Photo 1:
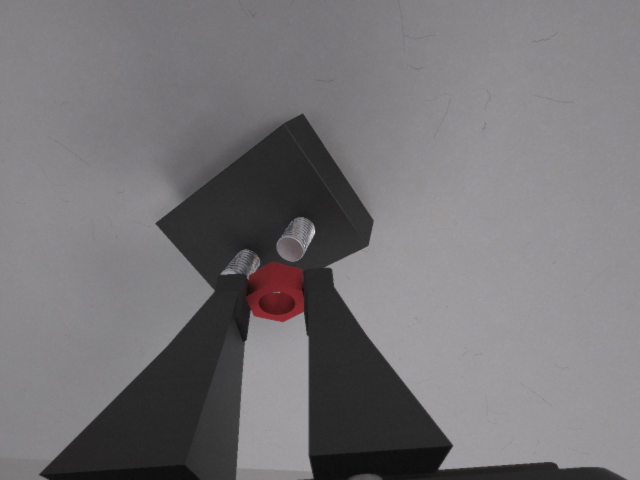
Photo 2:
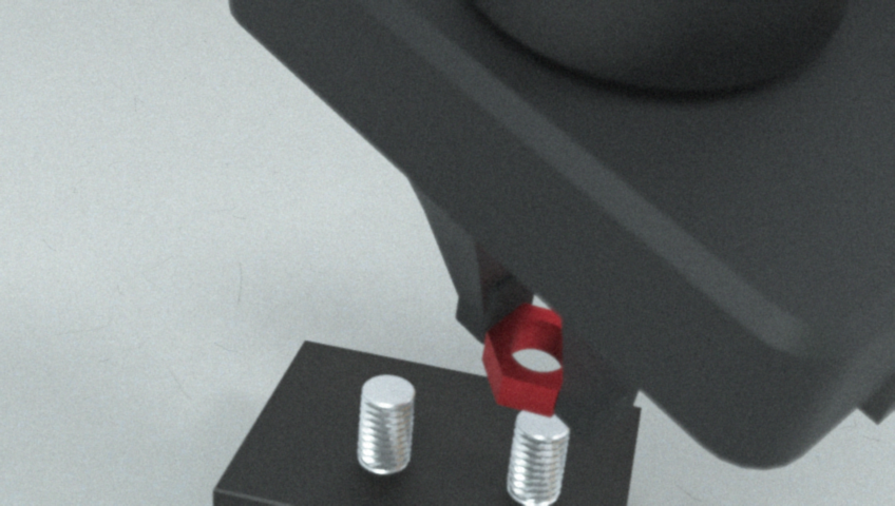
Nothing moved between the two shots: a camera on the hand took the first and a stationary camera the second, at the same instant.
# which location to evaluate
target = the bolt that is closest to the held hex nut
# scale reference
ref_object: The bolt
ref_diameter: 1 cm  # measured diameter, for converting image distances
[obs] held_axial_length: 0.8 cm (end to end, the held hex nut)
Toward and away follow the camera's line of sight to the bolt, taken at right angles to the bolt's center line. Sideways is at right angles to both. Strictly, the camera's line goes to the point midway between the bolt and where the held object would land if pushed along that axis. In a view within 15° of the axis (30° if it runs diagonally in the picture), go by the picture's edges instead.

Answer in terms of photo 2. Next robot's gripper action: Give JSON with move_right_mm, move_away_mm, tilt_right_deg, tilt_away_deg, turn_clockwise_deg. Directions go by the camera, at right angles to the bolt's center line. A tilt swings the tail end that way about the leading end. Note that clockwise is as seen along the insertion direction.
{"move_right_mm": 3.0, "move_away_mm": 3.5, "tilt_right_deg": -4, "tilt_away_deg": 20, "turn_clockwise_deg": 0}
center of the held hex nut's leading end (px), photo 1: [278, 281]
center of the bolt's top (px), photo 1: [289, 249]
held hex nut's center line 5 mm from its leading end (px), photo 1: [277, 294]
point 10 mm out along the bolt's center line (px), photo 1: [279, 265]
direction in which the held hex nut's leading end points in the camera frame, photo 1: [-0.05, -0.66, 0.75]
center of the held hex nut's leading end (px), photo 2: [533, 374]
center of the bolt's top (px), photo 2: [543, 421]
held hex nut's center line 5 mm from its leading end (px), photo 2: [537, 357]
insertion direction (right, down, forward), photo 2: [-0.08, 0.87, 0.49]
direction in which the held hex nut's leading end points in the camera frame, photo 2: [-0.09, 0.64, 0.76]
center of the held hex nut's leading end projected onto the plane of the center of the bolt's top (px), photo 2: [525, 430]
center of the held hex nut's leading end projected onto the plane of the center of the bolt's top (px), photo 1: [290, 261]
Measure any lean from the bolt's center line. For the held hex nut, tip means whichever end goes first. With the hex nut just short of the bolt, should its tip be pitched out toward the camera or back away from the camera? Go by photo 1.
Back away from the camera
